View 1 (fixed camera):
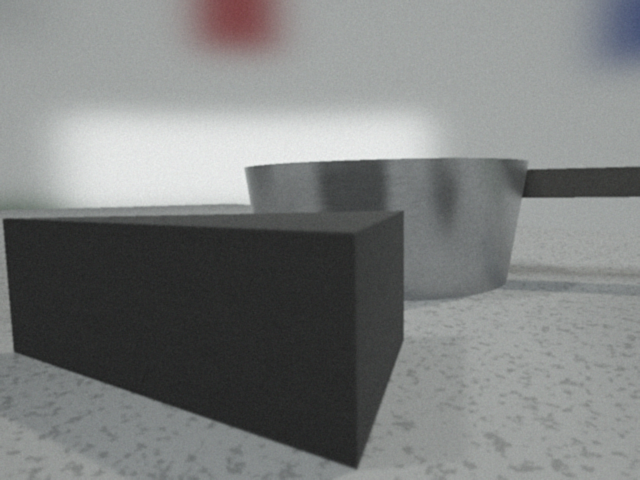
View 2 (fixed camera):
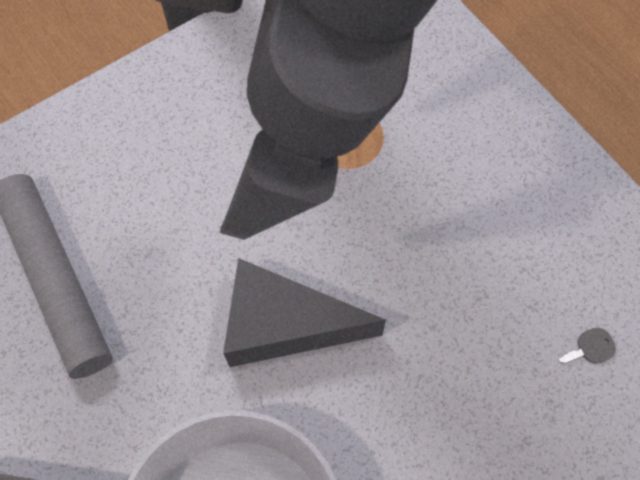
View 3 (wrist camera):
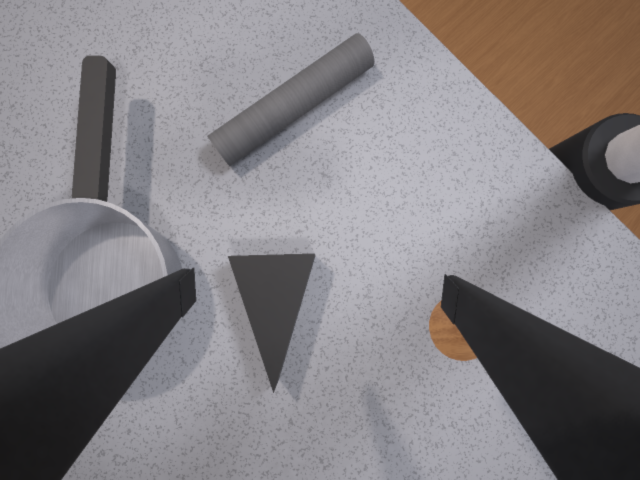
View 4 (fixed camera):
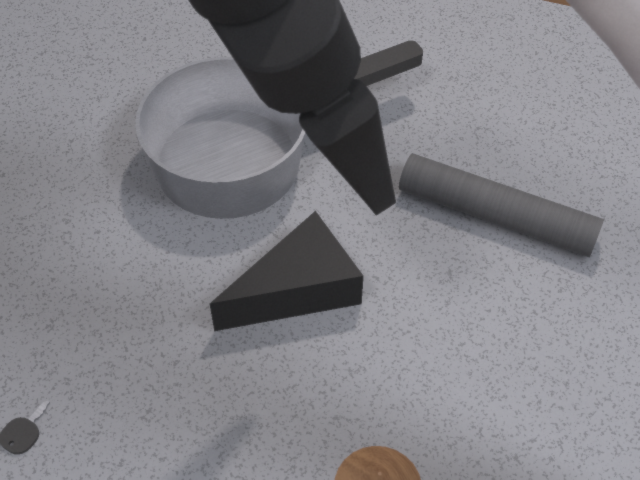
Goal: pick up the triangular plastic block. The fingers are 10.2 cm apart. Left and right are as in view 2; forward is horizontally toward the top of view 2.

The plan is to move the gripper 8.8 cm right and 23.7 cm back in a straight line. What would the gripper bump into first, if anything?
Nothing
